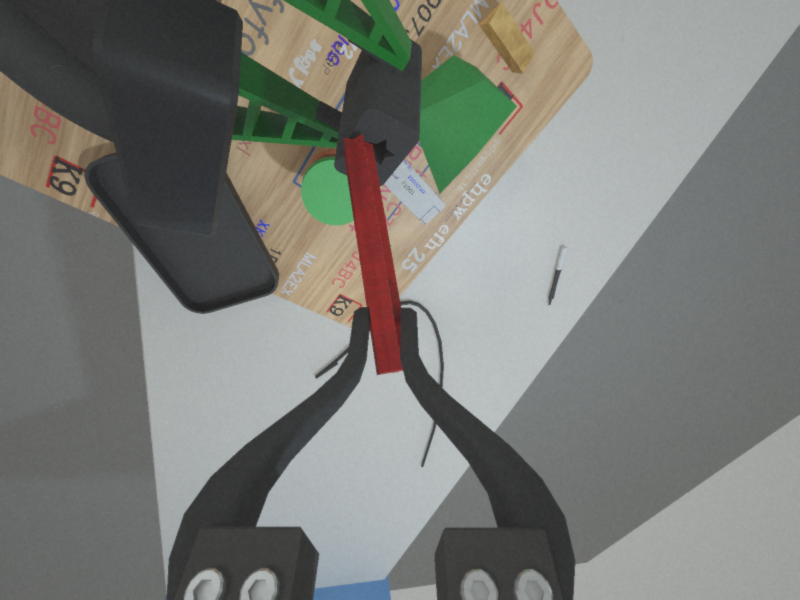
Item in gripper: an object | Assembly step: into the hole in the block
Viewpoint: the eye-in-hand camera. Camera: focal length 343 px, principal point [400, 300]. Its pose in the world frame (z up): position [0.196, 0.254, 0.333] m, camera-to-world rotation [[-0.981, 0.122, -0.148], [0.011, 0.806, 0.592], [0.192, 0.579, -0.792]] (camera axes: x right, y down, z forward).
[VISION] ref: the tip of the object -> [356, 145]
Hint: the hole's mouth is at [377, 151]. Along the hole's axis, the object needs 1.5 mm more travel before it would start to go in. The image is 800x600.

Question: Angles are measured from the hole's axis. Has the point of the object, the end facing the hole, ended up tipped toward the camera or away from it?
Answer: Toward the camera

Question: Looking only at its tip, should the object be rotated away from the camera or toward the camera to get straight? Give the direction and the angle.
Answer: Away from the camera, 5°

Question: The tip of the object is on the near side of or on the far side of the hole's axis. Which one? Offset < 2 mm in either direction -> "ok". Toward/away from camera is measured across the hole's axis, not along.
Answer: Near side

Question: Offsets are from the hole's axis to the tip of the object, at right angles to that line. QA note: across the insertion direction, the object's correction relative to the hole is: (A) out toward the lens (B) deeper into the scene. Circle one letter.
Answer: B

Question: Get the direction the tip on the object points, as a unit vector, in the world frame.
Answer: [0.01, -0.61, -0.79]

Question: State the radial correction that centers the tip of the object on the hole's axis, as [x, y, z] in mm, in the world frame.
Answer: [-7.3, 3.9, -0.6]

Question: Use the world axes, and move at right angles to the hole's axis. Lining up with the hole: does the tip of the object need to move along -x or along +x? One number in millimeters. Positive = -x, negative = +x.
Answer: 7

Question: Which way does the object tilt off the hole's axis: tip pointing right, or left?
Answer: Left

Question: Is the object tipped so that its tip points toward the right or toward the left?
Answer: Its tip points toward the left.

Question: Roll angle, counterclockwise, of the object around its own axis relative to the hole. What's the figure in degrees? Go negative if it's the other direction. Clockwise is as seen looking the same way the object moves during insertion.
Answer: 3
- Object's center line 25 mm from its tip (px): [366, 206]
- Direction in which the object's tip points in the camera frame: [-0.17, -0.95, 0.26]
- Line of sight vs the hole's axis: 45°
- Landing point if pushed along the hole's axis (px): [357, 142]
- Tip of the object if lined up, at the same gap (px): [377, 154]
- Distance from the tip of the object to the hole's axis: 8 mm
